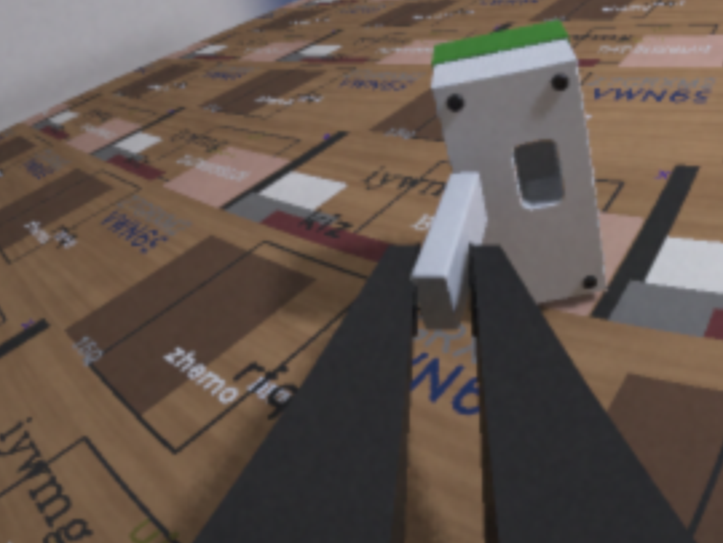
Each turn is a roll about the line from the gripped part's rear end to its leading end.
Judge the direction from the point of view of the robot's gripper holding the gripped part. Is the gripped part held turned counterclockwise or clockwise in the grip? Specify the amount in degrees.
Counterclockwise, 10.4°
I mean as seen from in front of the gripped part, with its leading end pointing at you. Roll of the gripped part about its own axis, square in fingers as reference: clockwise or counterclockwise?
Clockwise
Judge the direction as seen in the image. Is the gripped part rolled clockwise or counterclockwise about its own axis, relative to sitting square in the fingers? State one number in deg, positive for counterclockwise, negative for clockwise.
10.4
